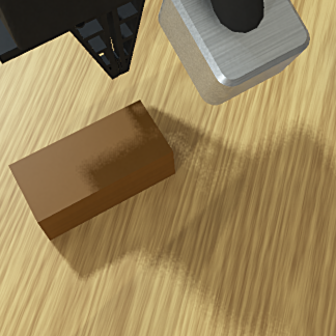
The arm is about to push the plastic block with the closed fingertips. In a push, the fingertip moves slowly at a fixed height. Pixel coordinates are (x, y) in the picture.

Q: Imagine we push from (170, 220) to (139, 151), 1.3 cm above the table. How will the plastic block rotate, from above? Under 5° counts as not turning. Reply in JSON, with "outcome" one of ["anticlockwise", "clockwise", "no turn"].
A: {"outcome": "anticlockwise"}
